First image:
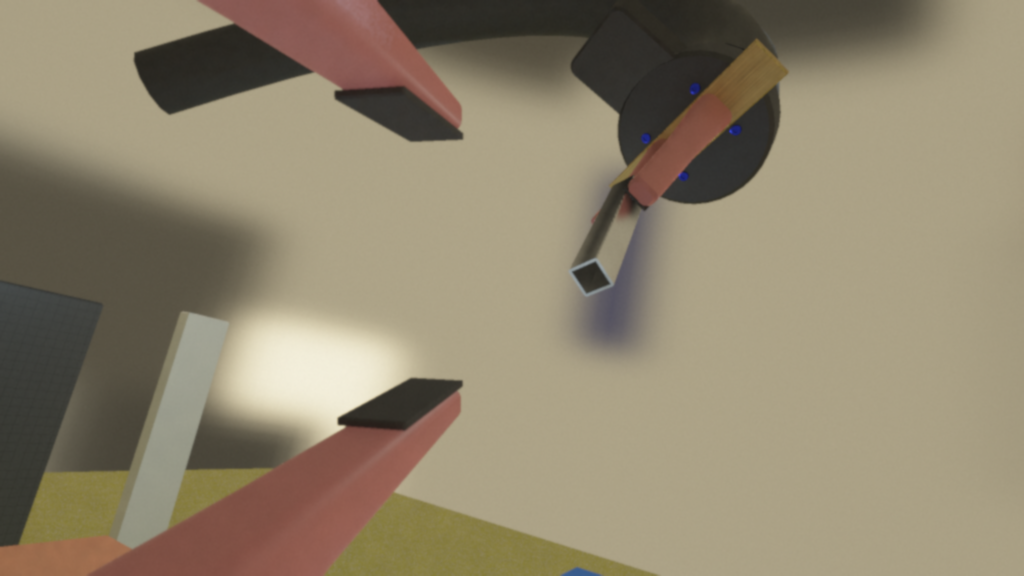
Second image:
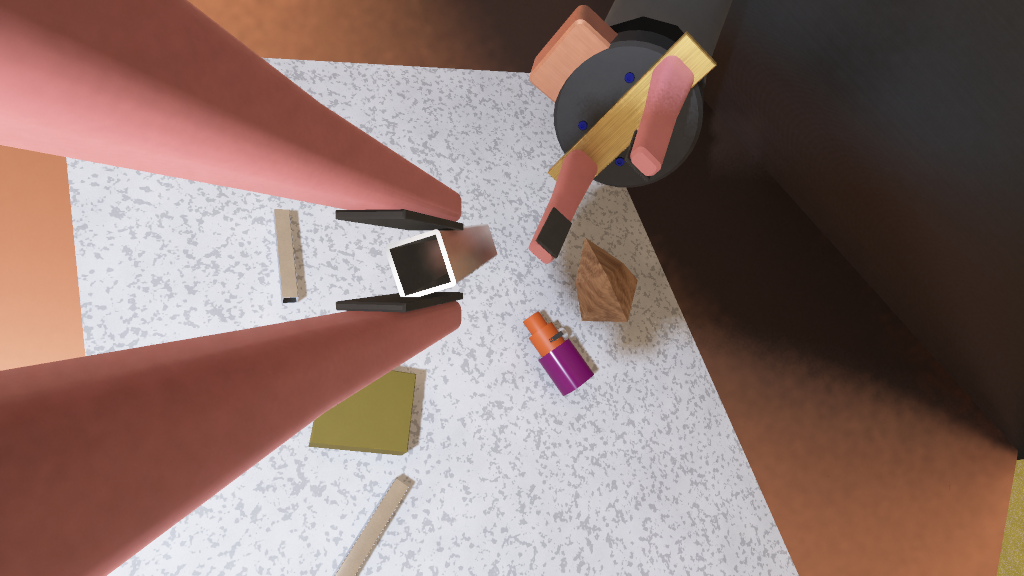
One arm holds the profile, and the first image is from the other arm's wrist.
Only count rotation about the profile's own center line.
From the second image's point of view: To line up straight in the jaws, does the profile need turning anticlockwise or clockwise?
clockwise
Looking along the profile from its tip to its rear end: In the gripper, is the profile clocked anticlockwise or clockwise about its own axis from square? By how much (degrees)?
clockwise, 17°
